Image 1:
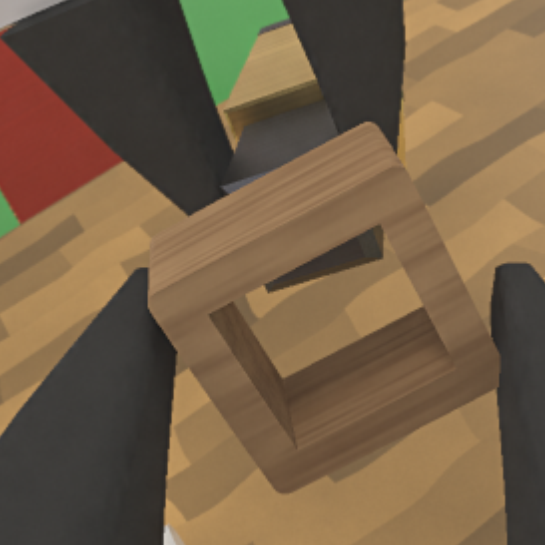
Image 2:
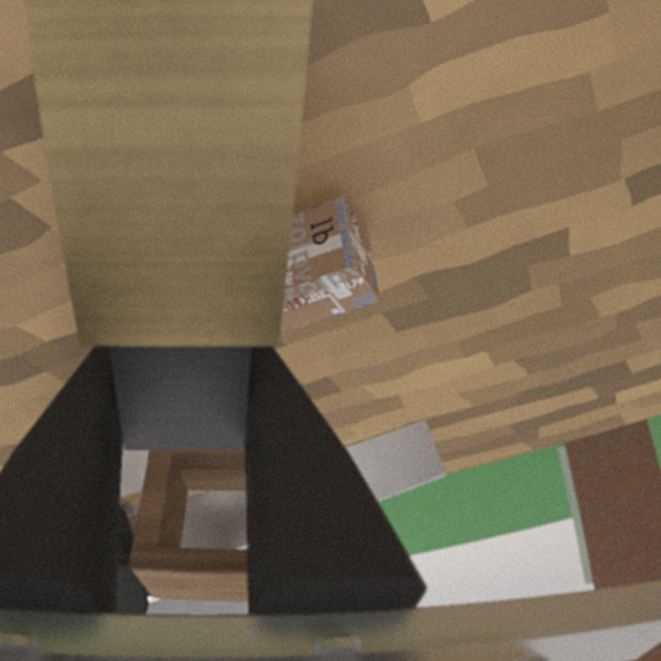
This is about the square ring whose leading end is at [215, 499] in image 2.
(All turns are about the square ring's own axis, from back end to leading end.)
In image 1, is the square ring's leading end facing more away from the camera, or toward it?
Away
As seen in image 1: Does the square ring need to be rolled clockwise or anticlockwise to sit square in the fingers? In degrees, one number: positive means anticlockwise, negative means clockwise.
-25.5
